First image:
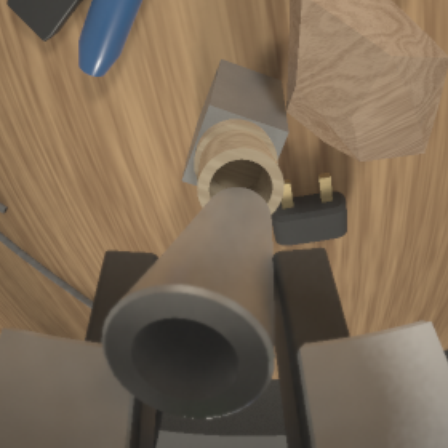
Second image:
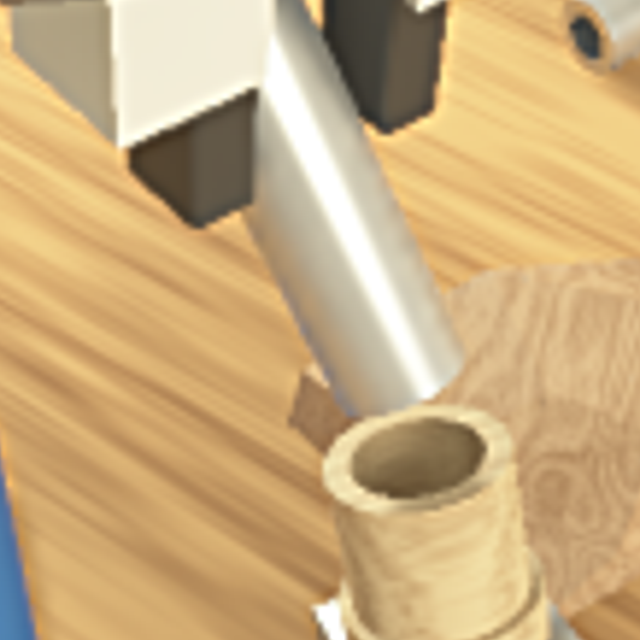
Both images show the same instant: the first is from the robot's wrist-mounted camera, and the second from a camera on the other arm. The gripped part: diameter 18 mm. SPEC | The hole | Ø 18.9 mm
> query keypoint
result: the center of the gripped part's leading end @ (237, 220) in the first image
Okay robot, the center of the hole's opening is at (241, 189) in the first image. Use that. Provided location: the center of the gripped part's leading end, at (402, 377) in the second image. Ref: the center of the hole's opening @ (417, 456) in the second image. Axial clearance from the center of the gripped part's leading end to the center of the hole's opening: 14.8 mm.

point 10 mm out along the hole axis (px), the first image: (243, 203)
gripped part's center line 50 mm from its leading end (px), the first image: (206, 304)
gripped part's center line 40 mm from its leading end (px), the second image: (263, 93)
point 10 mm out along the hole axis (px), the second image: (406, 394)
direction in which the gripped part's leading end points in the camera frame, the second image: [0.38, 0.76, 0.53]
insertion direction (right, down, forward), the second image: [0.12, 0.77, 0.63]
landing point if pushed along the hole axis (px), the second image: (419, 471)
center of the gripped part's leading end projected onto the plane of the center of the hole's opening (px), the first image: (233, 197)

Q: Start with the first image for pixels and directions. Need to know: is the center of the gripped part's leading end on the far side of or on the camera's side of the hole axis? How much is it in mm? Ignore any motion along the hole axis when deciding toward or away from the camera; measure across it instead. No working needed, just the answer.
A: far side, 2 mm

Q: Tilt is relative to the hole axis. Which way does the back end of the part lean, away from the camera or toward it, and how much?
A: Toward the camera, 14.6 degrees.

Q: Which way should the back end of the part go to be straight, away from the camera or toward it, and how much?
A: Away from the camera, 14.6 degrees.

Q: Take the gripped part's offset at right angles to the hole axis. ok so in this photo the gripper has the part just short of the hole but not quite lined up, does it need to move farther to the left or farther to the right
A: farther to the right

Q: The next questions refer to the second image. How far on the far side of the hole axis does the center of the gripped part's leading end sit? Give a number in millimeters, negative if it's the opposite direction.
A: -3

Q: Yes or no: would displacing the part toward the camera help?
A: No
